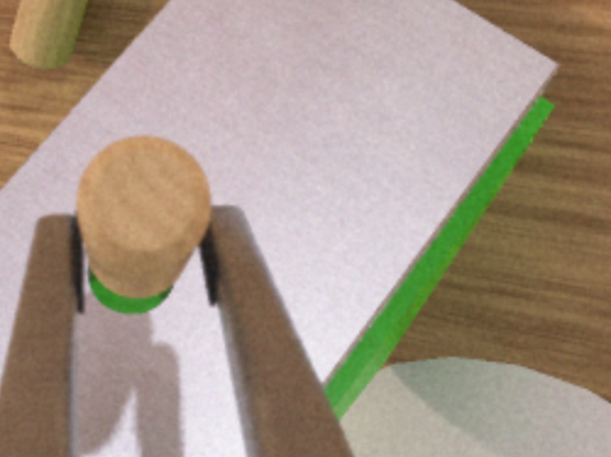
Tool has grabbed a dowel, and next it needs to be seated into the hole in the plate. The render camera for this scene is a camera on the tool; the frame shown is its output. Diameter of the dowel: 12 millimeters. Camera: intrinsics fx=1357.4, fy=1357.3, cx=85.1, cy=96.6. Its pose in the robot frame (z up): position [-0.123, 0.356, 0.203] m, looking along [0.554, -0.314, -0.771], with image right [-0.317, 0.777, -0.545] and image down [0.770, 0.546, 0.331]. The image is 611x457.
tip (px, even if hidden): (137, 247)
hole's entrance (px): (131, 271)
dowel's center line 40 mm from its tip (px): (143, 201)
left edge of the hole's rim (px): (87, 272)
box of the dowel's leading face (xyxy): [99, 209, 175, 285]
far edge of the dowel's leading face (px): (136, 209)
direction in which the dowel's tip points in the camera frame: [0.02, 0.21, 0.98]
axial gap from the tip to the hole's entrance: 28.2 mm
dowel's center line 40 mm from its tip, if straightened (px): (135, 89)
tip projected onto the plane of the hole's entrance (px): (138, 321)
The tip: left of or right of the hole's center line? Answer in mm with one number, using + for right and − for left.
0.8
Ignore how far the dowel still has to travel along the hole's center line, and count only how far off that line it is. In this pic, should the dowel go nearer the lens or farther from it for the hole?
Farther
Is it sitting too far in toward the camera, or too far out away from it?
Too far in toward the camera
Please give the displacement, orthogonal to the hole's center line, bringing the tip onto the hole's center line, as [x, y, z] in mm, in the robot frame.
[-2.8, -5.1, -4.2]
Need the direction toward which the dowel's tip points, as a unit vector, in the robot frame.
[0.70, -0.17, -0.70]
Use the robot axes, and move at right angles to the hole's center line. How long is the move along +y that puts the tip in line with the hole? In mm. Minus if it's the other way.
-5.1
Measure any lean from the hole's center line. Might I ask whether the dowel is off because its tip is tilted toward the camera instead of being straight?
No
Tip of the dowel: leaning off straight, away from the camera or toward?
Away
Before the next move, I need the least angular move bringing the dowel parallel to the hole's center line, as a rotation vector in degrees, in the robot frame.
[6, -11, 8]
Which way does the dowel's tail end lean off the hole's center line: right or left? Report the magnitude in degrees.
right, 0.8 degrees
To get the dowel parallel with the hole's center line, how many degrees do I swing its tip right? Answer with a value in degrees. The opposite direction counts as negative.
0.8
